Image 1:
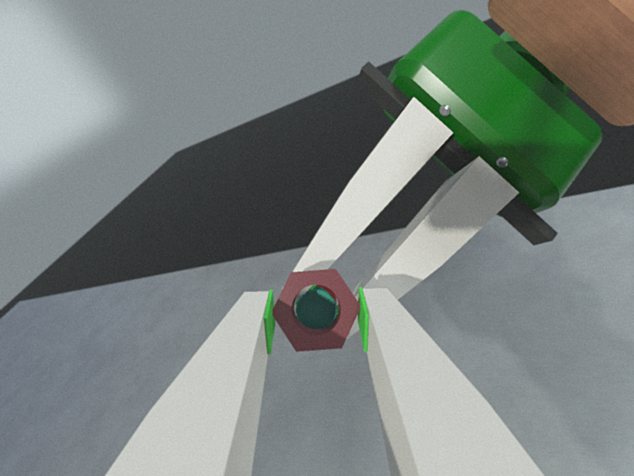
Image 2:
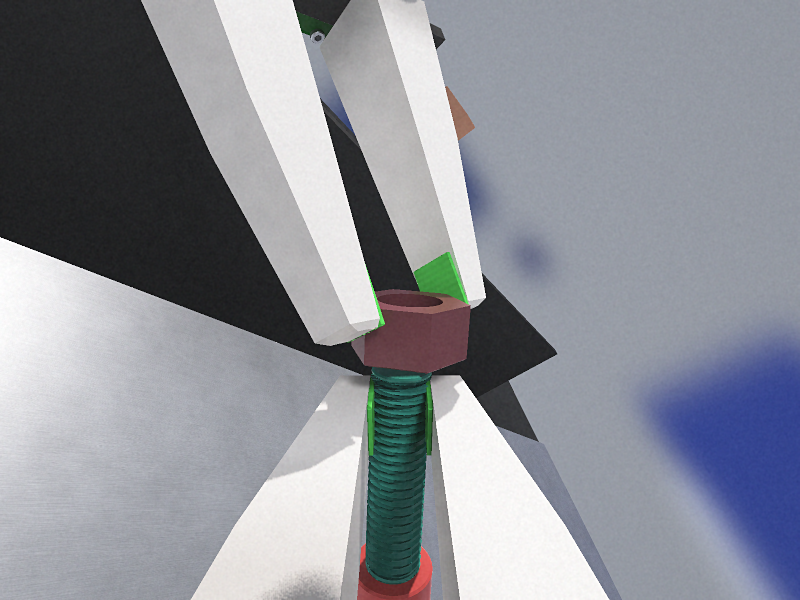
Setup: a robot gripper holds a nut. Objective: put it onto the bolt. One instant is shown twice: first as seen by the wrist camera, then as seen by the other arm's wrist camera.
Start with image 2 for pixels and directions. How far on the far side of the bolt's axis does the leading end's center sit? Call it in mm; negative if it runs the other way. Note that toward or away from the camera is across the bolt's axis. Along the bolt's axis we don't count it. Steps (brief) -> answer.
Leading end at (407, 352), bolt at (401, 368)
Gap along the axis ≈ 4.5 mm
Pushed straight on, it lands at (406, 370)
Its miss has a component of 1.7 px towards the camera
Scale that way ≈ 1.41 px/mm
Offset = 1.7 / 1.41 = 1.2 mm
Final answer: -1.2
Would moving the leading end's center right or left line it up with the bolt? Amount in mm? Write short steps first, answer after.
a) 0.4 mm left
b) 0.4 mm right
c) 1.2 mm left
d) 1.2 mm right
Leading end at (407, 352), bolt at (401, 368)
Gap along the axis ≈ 4.5 mm
Pushed straight on, it lands at (406, 370)
Its miss has a component of 4.7 px right
Scale that way ≈ 3.92 px/mm
Offset = 4.7 / 3.92 = 1.2 mm
Final answer: c
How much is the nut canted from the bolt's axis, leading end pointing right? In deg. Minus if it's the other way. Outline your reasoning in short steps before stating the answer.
Leading end at (407, 352)
10 mm back along its center line: (409, 314)
If it were straight, that would be at (409, 314)
The difference has a component of 0.1 px right
At about 4.05 px/mm, that's 0.1 / 4.05 = 0.0 mm
Its tail end leans asin(0.0 / 10) = 0° that way
Final answer: 0
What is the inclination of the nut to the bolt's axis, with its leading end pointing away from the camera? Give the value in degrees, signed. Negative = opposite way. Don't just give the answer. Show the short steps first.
If it were straight, the nut would be seen about 71° from end-on
It's seen about 72° from end-on
Its tail end leans 72 - 71 = 1° away from the camera, so its leading end points towards the camera
Final answer: -1
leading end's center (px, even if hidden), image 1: (316, 306)
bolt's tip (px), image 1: (316, 310)
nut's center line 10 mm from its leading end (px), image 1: (316, 308)
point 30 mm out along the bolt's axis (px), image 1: (316, 318)
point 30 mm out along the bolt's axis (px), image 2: (407, 251)
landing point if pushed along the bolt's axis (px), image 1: (316, 305)
